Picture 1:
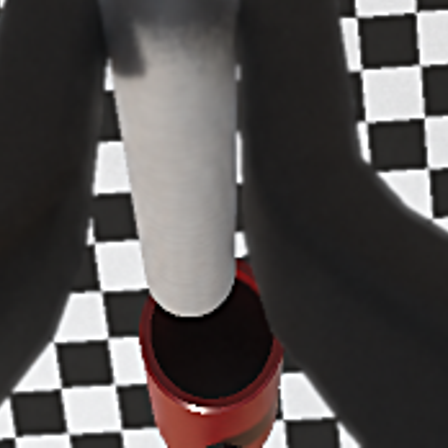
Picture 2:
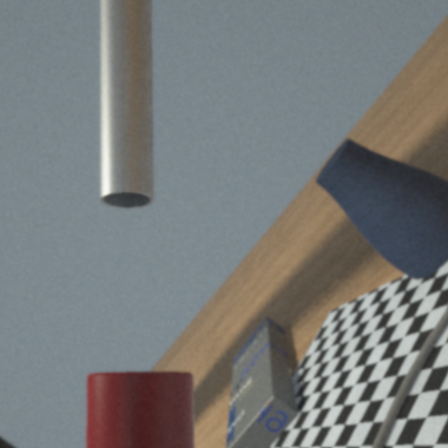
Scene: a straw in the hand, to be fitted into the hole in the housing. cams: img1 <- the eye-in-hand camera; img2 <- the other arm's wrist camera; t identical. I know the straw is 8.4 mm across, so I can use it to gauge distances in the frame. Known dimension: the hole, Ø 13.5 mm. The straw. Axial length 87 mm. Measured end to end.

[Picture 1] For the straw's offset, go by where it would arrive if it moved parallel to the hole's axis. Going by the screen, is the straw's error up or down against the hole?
The error is down on the screen.
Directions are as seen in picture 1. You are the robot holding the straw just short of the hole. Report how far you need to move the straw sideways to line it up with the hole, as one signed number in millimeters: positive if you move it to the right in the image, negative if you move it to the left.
+1.7 mm
